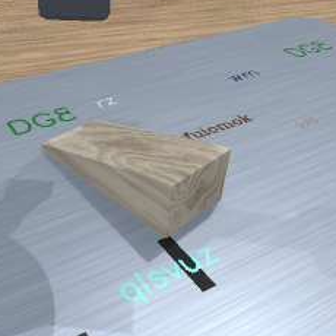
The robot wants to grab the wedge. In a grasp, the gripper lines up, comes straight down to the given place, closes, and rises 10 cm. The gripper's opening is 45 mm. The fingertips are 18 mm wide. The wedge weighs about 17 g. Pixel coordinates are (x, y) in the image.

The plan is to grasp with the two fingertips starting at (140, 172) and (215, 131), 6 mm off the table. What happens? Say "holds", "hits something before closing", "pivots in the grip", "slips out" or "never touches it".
hits something before closing
